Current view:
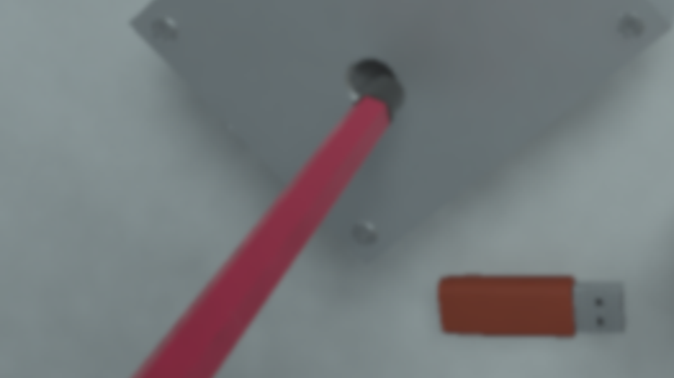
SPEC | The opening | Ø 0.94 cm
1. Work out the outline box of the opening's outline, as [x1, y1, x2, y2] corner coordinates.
[349, 59, 395, 105]
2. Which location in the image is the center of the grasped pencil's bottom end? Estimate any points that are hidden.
(386,93)
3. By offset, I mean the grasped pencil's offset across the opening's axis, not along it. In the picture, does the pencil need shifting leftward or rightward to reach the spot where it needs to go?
It needs shifting leftward.
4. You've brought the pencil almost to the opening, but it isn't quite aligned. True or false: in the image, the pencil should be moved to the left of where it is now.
True
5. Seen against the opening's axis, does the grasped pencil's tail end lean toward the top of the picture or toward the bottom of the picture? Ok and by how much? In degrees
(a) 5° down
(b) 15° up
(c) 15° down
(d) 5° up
d
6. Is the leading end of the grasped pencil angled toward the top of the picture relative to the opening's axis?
no
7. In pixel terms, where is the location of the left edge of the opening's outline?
(348,81)
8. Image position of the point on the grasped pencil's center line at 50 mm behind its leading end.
(319,182)
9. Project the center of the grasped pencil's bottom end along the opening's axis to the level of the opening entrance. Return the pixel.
(396,81)
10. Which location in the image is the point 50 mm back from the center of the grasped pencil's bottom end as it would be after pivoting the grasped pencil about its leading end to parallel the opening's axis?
(296,207)
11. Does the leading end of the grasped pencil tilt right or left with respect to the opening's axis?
left
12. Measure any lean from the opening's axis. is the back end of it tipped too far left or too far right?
right
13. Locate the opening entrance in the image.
(372,82)
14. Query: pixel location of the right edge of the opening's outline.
(395,83)
